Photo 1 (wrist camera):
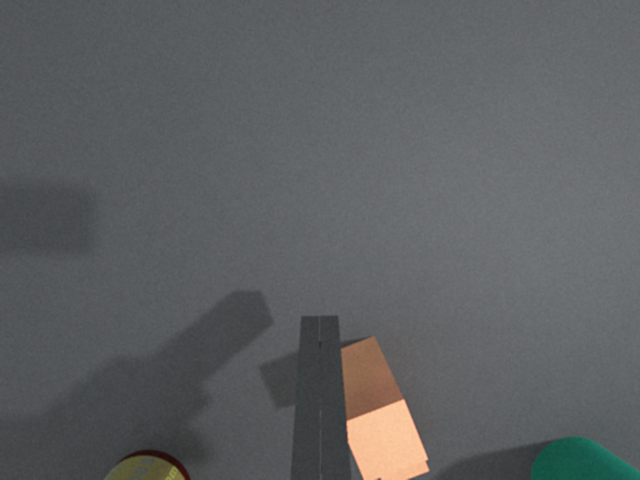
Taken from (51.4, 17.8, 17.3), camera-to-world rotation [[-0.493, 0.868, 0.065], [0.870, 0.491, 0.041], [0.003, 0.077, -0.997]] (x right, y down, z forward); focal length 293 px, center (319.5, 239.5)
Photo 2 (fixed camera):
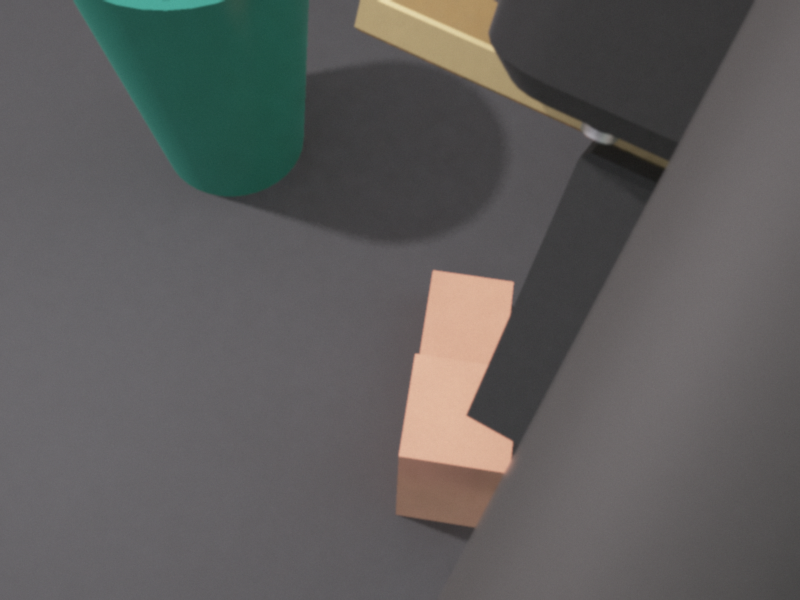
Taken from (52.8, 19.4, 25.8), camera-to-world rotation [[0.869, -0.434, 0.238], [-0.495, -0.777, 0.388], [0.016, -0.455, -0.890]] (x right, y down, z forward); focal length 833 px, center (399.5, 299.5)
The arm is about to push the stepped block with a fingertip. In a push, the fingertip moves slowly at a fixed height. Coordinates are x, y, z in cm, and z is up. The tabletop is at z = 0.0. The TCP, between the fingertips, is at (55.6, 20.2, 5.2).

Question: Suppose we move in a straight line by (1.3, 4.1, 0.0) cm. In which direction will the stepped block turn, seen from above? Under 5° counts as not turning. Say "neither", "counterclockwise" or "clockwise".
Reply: clockwise
